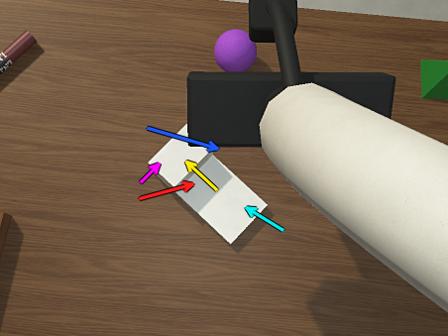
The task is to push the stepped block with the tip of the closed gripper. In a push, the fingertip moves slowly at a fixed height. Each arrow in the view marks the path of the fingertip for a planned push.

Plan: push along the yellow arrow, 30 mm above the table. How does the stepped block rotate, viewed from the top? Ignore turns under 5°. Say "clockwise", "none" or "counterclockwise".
none
